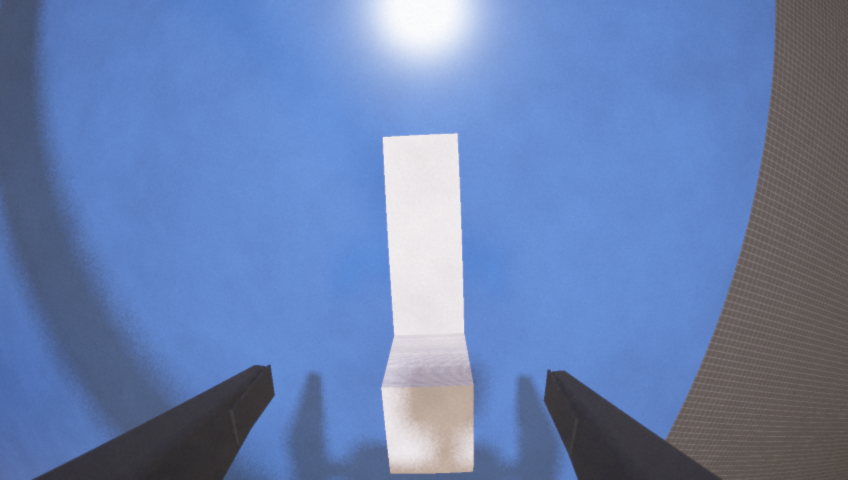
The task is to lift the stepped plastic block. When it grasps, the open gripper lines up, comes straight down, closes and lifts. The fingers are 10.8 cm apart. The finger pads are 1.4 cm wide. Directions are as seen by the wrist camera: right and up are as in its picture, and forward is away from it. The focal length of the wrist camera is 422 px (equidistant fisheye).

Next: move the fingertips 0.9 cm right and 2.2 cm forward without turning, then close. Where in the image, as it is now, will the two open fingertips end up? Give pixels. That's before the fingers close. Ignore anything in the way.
(307, 366) and (549, 368)

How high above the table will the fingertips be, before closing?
4.7 cm

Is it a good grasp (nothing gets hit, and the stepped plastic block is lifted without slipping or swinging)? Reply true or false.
true

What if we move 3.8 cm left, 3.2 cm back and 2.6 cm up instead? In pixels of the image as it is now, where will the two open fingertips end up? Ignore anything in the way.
(144, 325) and (456, 344)

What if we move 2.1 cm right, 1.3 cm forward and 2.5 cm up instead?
(326, 315) and (585, 315)
